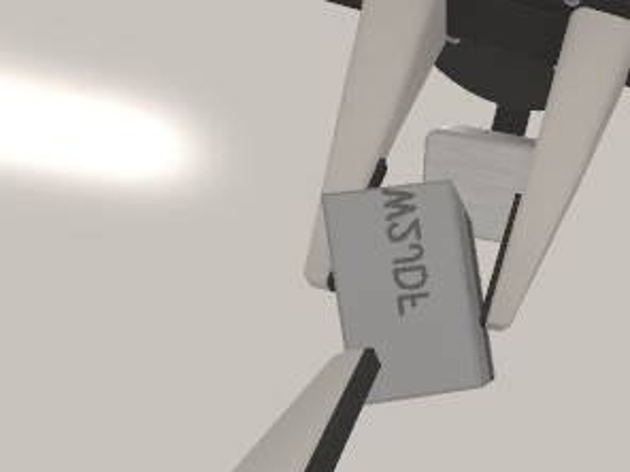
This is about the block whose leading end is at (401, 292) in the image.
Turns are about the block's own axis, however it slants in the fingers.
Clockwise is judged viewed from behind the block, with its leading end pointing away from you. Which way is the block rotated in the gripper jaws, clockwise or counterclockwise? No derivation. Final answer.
clockwise

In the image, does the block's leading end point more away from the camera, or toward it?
toward

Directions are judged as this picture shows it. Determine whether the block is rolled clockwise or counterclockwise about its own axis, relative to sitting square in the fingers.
counterclockwise

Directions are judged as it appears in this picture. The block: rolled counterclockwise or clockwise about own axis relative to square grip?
counterclockwise
